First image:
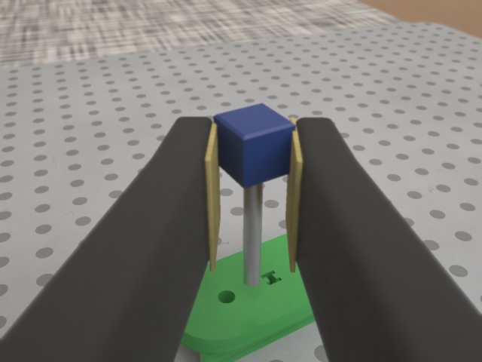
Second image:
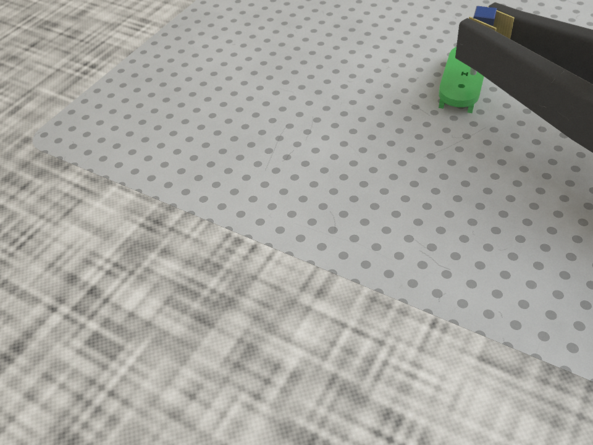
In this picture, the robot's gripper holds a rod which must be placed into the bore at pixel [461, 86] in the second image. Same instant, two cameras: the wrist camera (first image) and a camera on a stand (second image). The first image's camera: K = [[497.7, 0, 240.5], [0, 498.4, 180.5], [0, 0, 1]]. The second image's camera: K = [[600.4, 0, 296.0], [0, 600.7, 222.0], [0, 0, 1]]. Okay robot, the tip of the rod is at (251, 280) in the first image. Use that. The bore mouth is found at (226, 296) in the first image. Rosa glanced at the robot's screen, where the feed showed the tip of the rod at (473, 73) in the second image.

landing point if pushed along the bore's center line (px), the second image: (471, 83)
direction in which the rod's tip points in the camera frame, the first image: [0.00, 0.84, 0.54]

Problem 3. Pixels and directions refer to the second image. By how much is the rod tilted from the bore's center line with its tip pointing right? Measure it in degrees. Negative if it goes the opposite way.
0

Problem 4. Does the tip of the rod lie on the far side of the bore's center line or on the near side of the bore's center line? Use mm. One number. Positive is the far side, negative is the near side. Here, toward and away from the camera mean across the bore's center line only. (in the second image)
3.7
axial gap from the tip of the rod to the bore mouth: 7.6 mm
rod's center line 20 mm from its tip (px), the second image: (478, 44)
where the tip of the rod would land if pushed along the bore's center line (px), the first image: (251, 304)
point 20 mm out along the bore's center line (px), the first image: (224, 231)
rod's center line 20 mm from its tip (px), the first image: (252, 209)
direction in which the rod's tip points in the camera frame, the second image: [0.05, 0.65, 0.76]
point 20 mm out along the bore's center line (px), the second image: (466, 58)

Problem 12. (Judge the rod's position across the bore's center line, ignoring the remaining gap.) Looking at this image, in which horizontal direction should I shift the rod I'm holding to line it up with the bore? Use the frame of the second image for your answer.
To the left.

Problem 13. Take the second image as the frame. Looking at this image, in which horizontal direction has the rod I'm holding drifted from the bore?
To the right.

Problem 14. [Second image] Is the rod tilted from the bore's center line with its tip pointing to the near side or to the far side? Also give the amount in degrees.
0 degrees
